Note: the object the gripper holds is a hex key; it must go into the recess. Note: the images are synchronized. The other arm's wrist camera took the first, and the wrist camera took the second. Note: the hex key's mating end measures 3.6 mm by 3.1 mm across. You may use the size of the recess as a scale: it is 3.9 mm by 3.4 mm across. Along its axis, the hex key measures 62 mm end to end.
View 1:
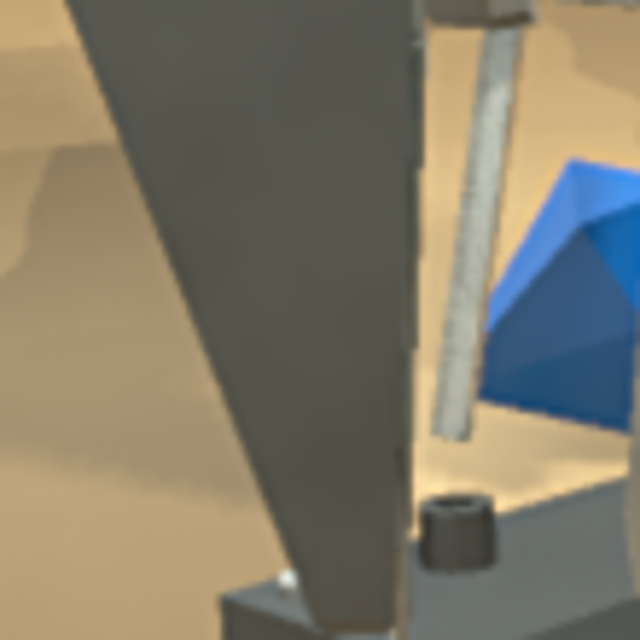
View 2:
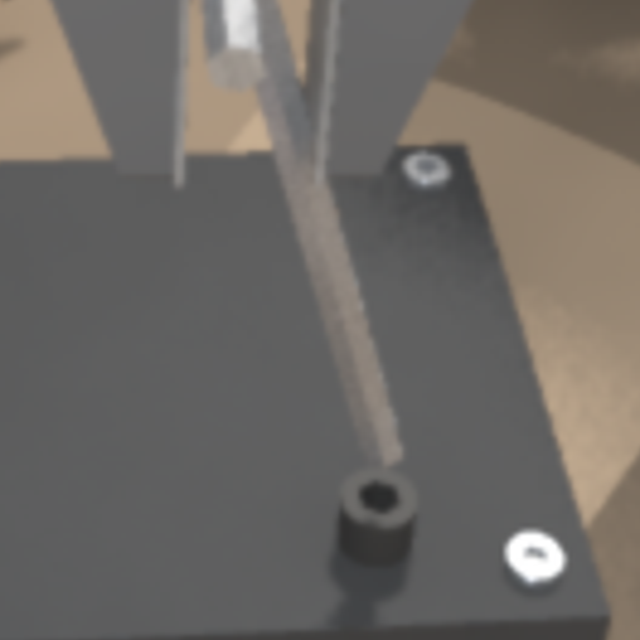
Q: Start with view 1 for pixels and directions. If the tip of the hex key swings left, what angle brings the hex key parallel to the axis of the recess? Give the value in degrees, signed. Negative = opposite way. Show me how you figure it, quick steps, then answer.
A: Tip at (449, 438)
30 mm back along its center line: (497, 80)
If it were straight, that would be at (421, 82)
The difference has a component of 76.8 px right
At about 12.24 px/mm, that's 76.8 / 12.24 = 6.3 mm
Its top leans asin(6.3 / 30) = 12° that way, so its tip points left
So: -12
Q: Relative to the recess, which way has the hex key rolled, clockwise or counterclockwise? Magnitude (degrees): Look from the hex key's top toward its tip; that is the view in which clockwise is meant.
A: Unclear from this view: somewhere between 28° clockwise and 6° counterclockwise. A closer look or another angle would help.
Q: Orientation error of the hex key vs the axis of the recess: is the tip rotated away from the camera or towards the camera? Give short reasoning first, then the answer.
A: If it were straight, the hex key would be seen about 75° from end-on
It's seen about 85° from end-on
Its top leans 85 - 75 = 10° away from the camera, so its tip points towards the camera
So: Towards
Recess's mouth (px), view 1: (454, 502)
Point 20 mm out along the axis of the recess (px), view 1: (436, 270)
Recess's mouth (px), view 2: (379, 497)
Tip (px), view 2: (383, 453)
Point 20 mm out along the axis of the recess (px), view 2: (398, 330)
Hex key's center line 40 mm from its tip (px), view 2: (281, 97)
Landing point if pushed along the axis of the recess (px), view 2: (378, 497)
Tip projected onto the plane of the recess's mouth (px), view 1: (455, 502)
